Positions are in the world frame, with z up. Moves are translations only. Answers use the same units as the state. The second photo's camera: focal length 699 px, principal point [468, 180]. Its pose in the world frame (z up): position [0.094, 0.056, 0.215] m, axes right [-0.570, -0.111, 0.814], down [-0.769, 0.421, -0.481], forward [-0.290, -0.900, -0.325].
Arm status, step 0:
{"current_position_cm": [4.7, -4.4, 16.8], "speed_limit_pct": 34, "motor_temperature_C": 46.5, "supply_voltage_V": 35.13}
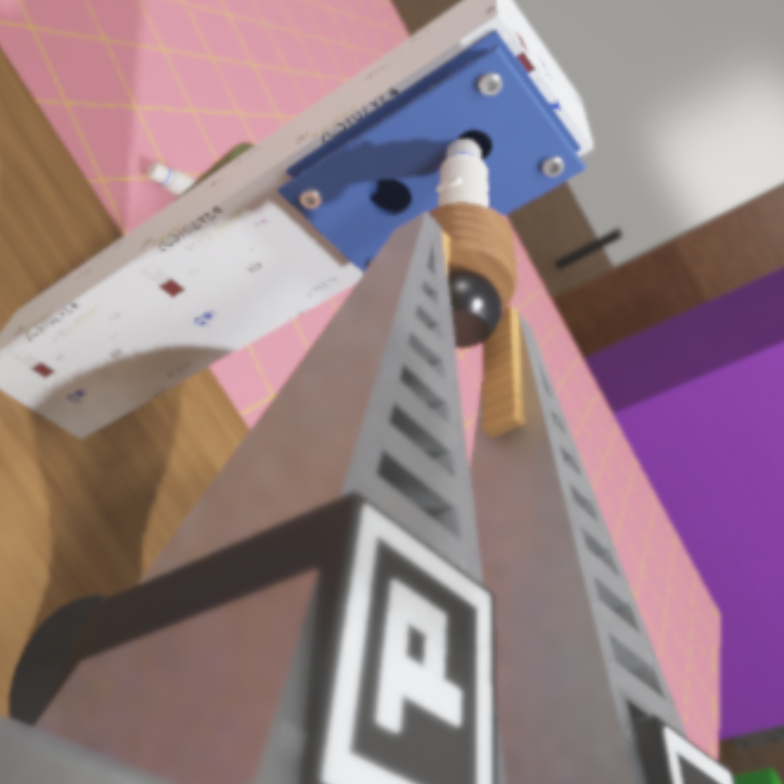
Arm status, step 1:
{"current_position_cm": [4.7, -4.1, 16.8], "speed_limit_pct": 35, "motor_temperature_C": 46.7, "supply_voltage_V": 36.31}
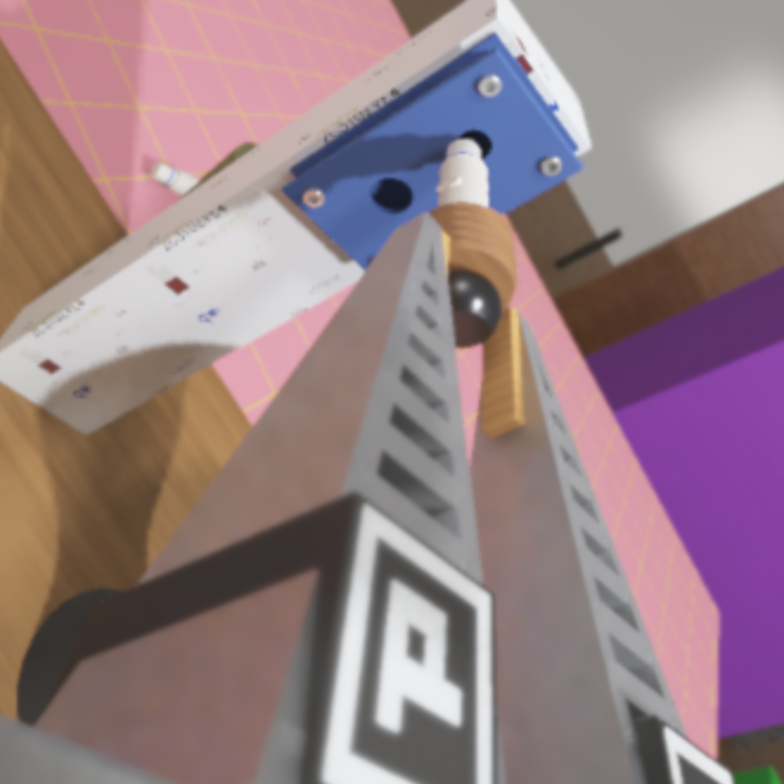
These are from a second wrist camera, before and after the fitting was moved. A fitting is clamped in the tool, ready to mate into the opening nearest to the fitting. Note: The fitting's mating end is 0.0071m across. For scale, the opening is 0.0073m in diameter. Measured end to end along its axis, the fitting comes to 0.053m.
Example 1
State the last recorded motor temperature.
46.7 C
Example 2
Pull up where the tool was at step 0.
[4.7, -4.4, 16.8]
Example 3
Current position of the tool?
[4.7, -4.1, 16.8]
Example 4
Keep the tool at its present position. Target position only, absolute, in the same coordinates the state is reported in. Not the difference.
[4.7, -4.1, 16.8]
